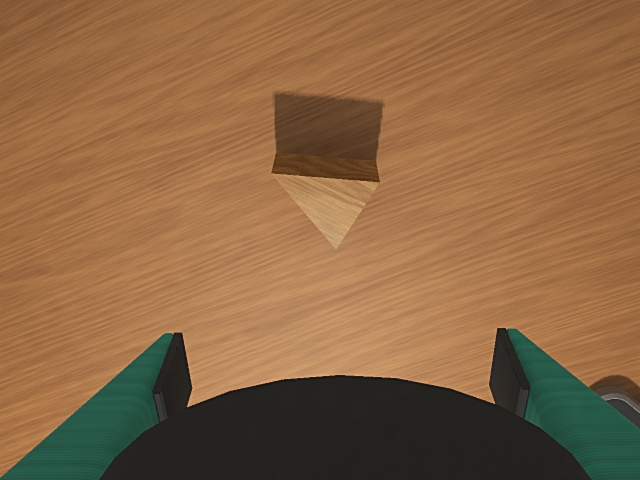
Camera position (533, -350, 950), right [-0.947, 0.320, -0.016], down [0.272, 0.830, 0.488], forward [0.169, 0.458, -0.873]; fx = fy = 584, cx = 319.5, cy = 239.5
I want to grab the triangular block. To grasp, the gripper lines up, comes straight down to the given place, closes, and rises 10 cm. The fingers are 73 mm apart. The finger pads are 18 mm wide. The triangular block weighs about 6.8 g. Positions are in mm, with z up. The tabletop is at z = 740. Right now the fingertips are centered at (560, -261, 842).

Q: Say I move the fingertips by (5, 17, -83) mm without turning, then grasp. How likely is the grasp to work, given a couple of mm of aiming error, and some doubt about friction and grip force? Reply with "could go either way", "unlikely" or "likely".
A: could go either way
